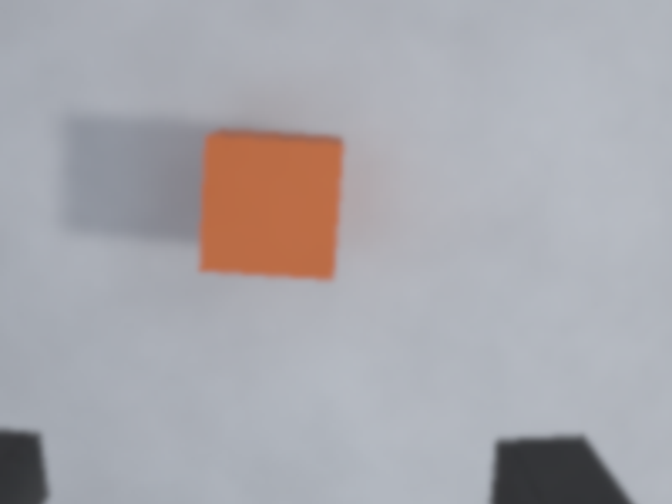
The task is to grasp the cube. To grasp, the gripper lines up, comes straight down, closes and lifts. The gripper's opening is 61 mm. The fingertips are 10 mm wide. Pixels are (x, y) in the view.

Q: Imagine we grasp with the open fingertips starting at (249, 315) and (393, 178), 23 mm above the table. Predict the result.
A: It slips out as the fingers close.
